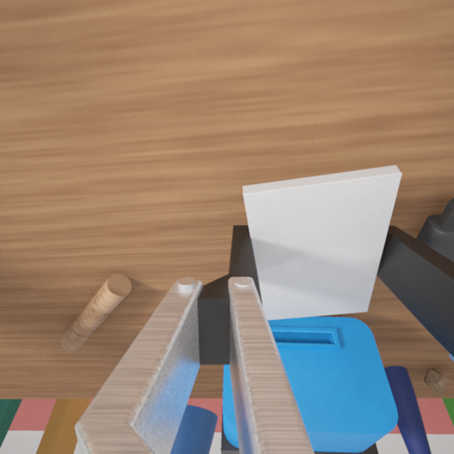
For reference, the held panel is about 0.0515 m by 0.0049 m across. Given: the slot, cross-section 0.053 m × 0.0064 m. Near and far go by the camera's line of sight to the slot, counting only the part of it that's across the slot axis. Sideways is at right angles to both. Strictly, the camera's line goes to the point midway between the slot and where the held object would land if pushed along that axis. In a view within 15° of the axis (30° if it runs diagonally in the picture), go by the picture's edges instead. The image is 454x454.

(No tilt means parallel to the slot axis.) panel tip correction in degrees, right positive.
-9.0
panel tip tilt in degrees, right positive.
9.0
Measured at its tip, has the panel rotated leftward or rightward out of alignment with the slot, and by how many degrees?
Rightward, 9.0°
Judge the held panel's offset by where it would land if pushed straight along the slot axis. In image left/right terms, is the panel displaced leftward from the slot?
No
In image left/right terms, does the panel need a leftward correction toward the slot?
Yes
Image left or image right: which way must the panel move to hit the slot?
Image left
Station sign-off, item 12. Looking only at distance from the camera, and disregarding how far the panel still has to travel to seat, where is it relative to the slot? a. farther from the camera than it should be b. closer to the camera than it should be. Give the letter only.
a
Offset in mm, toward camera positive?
-8 mm
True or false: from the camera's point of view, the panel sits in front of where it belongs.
False
